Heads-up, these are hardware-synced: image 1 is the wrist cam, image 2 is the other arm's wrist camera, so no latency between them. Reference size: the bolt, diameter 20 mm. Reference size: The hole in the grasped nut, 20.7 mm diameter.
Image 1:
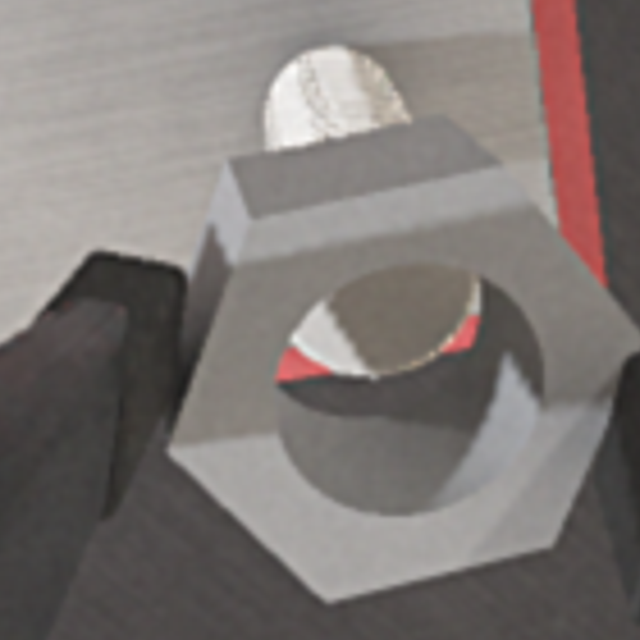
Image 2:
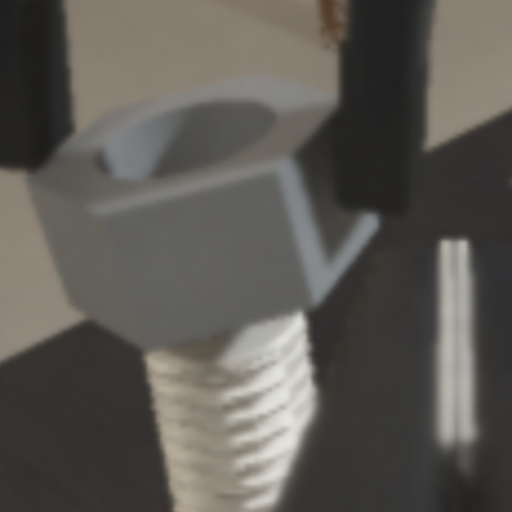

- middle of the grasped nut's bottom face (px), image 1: (365, 310)
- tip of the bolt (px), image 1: (375, 281)
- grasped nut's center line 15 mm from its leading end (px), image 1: (405, 382)
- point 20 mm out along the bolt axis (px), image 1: (397, 368)
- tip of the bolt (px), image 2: (222, 318)
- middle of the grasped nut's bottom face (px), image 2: (226, 268)
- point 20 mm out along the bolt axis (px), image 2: (196, 167)
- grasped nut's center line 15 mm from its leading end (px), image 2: (191, 153)
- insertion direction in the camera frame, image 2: [0.06, 0.88, 0.47]
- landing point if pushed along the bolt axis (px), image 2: (234, 316)
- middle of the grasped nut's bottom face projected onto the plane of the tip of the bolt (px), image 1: (359, 284)
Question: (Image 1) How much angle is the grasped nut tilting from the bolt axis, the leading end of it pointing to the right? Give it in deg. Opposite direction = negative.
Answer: -7
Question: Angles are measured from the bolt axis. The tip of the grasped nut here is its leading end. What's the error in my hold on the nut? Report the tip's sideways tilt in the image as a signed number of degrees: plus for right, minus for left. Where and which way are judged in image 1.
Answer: -7°
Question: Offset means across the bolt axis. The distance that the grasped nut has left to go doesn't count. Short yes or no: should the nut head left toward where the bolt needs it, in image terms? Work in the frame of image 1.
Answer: No
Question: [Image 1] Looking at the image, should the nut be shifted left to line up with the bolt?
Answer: No
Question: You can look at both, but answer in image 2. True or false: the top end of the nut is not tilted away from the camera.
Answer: False
